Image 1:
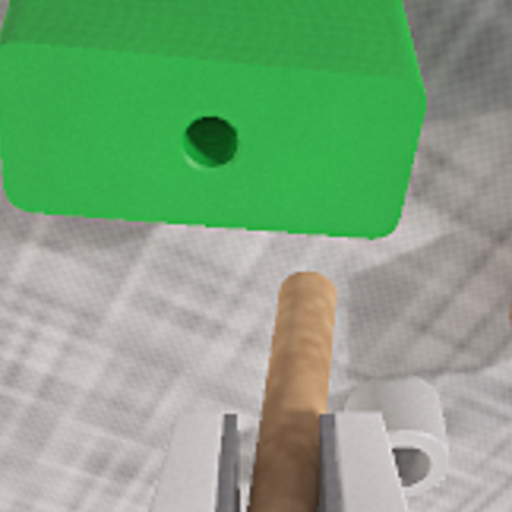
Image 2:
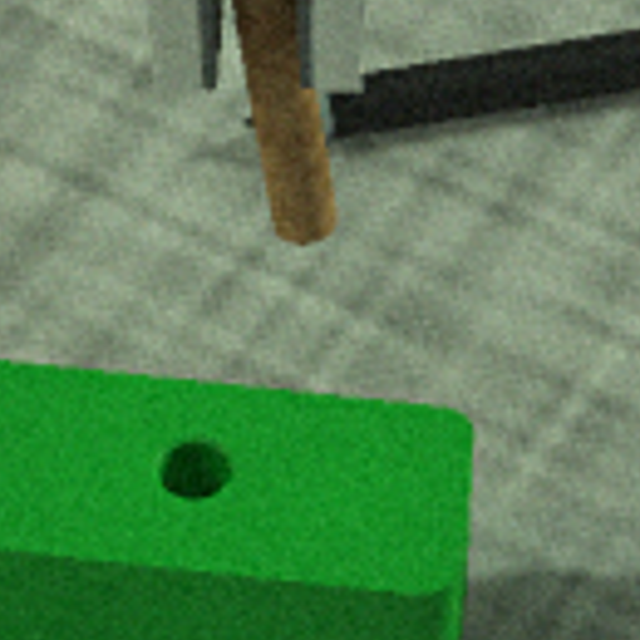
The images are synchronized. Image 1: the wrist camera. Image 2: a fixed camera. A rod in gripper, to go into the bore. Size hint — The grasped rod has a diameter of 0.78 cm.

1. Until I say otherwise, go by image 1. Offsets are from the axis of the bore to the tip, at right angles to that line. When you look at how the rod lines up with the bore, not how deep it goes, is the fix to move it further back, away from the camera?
Yes
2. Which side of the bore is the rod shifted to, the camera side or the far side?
The camera side, 2.7 mm.
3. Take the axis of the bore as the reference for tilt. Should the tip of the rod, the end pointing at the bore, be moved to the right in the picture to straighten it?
No
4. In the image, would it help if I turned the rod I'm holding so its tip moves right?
No
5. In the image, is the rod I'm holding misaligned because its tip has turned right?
Yes
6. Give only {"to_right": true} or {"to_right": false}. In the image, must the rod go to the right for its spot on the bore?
{"to_right": false}
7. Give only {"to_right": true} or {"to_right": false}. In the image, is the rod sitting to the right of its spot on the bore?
{"to_right": true}
